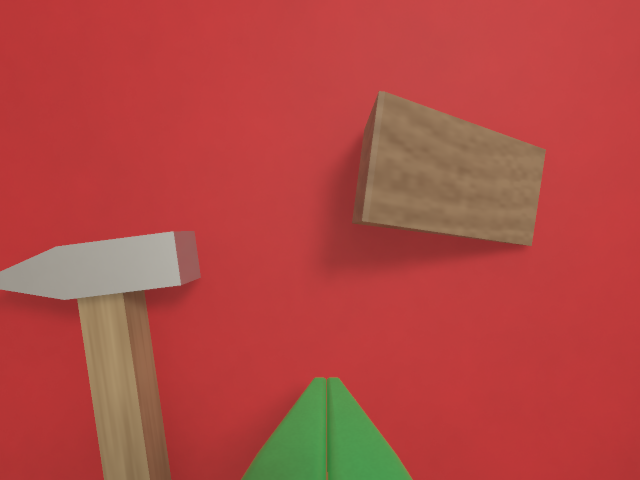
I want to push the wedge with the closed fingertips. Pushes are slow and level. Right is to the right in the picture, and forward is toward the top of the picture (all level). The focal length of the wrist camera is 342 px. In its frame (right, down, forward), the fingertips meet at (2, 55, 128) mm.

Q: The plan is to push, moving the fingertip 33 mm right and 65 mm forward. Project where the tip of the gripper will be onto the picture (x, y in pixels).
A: (417, 212)

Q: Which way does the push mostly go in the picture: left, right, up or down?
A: up

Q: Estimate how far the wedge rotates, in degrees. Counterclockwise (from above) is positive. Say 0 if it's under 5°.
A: 0

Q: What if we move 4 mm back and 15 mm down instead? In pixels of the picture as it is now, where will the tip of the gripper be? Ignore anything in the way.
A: (326, 380)
